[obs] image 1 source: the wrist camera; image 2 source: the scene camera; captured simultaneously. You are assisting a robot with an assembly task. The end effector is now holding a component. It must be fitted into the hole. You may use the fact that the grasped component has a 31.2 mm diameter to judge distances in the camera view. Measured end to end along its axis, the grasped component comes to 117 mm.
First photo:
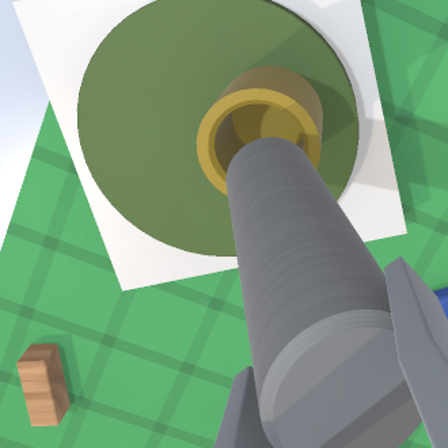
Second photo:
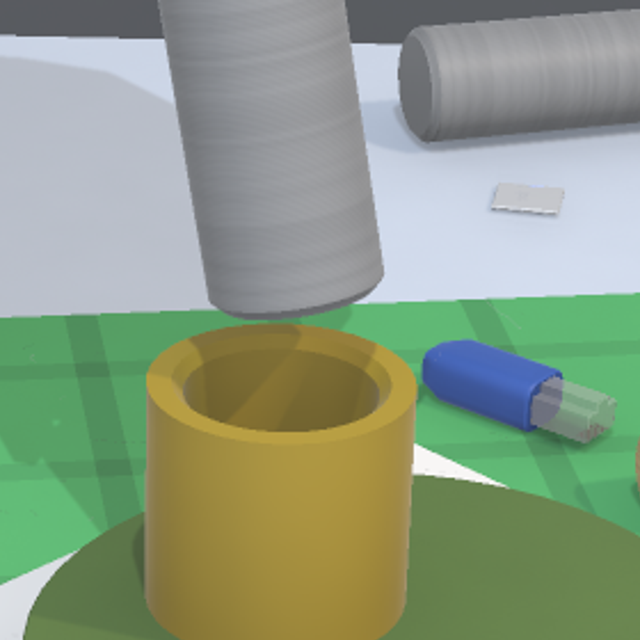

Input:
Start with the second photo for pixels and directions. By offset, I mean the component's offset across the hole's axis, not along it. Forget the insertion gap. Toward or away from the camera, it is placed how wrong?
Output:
Too far away from the camera

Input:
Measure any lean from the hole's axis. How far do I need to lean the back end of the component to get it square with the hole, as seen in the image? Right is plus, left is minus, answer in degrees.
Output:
10°

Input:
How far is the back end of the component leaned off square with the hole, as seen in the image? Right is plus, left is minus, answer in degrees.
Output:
-10°

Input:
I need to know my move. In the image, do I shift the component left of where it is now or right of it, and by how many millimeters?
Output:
Left of it, 2.4 mm

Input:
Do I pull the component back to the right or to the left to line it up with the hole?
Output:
left

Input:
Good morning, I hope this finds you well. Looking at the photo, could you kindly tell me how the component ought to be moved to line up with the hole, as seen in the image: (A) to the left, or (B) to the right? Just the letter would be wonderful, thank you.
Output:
A

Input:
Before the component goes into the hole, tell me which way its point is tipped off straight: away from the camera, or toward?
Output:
Toward

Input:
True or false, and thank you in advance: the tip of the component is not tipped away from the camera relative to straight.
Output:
True

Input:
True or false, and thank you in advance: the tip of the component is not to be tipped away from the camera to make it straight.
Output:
False
